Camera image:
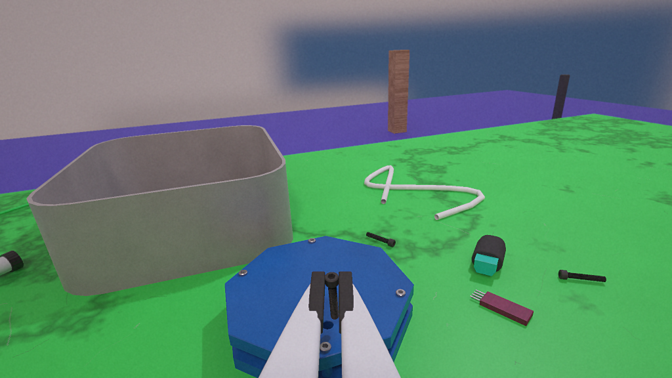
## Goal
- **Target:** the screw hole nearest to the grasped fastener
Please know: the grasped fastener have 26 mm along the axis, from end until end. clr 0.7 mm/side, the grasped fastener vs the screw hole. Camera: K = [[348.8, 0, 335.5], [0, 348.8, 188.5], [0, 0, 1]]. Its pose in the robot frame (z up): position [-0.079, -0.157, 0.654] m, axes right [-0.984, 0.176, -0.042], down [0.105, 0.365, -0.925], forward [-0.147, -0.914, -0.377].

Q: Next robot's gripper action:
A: Tilt the grasped fastener's top 8 deg away from the viewer, pivoting on its bottom. Move the grasped fastener 3.7 mm to the left and 3.7 mm away from the viewer. Then slide it straight in.
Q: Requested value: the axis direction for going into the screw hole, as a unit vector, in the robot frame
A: [0.00, 0.00, -1.00]
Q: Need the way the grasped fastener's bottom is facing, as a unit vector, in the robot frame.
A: [-0.04, -0.14, -0.99]
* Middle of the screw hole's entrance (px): [327, 324]
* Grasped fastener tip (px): [334, 316]
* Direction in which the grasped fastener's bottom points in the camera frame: [0.06, 0.86, 0.51]
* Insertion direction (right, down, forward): [0.04, 0.93, 0.38]
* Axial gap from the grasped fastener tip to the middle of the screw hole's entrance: 8.2 mm
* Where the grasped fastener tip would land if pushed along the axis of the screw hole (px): [335, 329]
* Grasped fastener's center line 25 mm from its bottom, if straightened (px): [332, 272]
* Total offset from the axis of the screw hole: 5.2 mm
